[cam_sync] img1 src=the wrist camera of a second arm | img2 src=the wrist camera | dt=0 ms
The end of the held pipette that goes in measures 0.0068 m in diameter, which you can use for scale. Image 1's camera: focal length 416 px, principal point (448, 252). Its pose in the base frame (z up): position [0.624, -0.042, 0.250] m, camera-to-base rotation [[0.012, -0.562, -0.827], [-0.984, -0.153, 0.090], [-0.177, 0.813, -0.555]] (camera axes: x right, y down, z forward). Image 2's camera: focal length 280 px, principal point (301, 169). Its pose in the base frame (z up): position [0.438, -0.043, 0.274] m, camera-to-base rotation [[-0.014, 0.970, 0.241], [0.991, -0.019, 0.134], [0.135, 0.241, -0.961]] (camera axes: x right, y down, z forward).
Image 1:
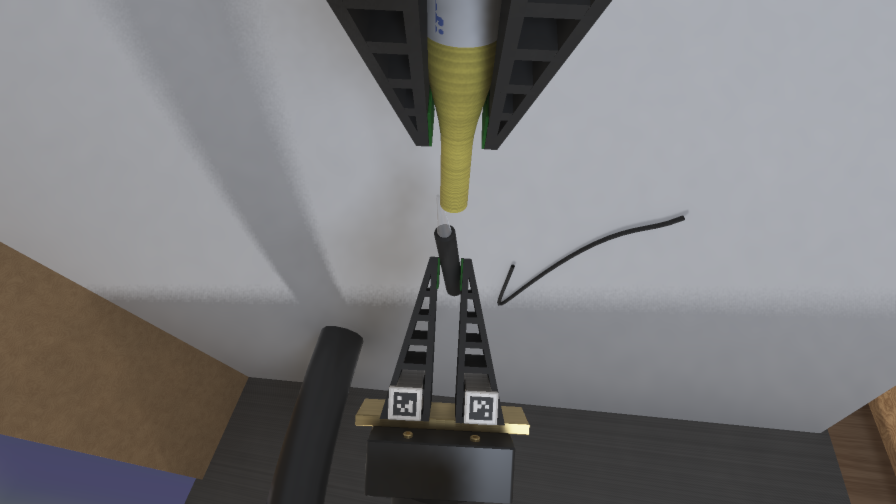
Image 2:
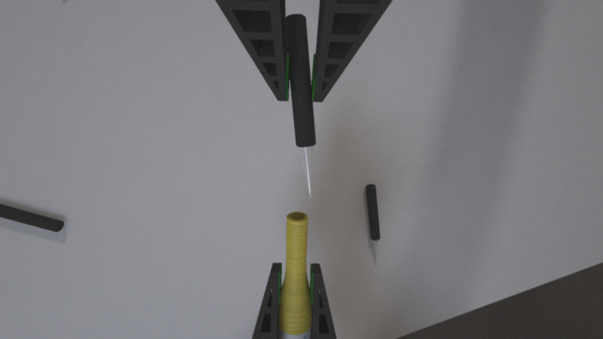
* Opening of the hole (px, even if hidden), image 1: (453, 203)
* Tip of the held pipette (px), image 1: (438, 195)
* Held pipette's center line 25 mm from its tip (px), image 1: (443, 228)
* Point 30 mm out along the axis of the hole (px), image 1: (451, 250)
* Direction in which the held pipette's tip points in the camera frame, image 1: [-0.09, -0.52, -0.85]
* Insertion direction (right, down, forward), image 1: [0.03, -0.63, -0.78]
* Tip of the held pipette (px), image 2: (310, 196)
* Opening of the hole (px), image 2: (297, 216)
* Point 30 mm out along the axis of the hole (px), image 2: (298, 160)
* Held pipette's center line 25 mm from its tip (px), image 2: (306, 150)
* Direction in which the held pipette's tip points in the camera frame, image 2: [0.09, 0.98, 0.19]
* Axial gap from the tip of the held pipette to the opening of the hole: 6.4 mm
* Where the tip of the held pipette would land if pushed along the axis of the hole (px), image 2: (310, 206)
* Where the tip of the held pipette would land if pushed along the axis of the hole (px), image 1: (438, 184)

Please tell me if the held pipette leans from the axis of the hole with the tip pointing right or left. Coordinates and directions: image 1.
Left

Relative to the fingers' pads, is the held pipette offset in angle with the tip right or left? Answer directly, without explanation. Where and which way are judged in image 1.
Left

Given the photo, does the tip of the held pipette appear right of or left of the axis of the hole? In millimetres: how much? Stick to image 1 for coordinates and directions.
6.6 mm left

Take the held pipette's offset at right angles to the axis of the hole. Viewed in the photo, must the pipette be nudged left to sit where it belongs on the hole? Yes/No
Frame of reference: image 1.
No

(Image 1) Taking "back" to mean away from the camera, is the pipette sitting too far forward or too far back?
too far back

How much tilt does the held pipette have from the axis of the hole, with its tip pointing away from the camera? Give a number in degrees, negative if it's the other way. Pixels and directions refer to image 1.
-7

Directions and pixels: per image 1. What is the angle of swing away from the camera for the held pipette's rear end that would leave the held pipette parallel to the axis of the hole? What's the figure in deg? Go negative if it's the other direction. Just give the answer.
-7

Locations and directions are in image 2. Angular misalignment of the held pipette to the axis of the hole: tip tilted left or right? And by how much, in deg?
7° right
